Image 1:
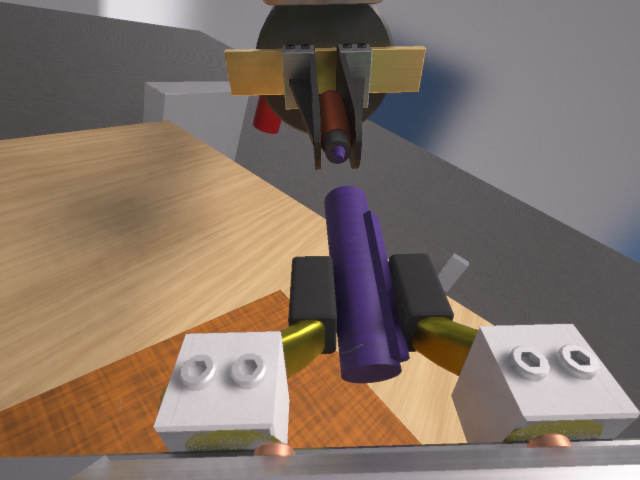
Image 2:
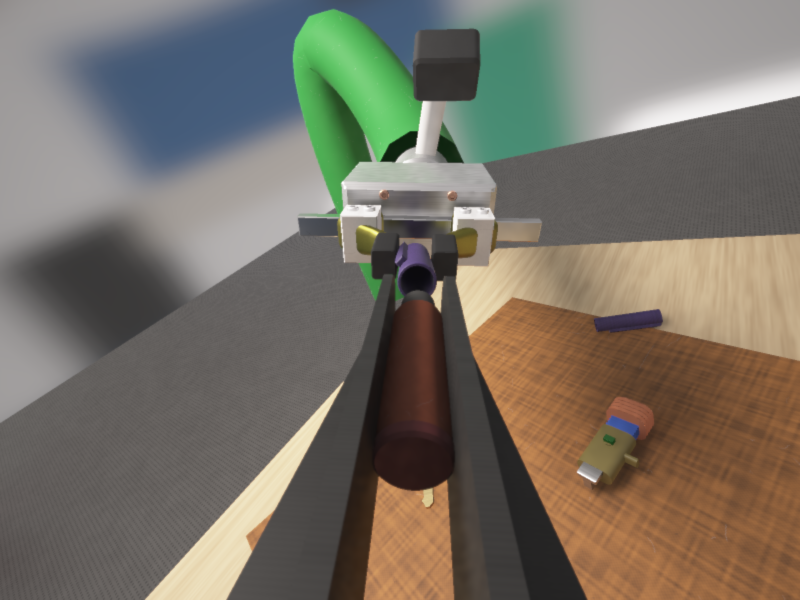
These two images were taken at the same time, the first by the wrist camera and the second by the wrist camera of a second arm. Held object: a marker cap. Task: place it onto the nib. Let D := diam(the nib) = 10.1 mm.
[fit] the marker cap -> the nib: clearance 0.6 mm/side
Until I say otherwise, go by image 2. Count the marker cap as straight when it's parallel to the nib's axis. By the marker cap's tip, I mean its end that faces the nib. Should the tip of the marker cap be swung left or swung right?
It should be swung left.
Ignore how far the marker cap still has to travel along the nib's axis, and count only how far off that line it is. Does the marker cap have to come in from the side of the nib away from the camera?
Yes
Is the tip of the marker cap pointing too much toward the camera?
Yes
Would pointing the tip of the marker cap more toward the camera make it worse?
Yes
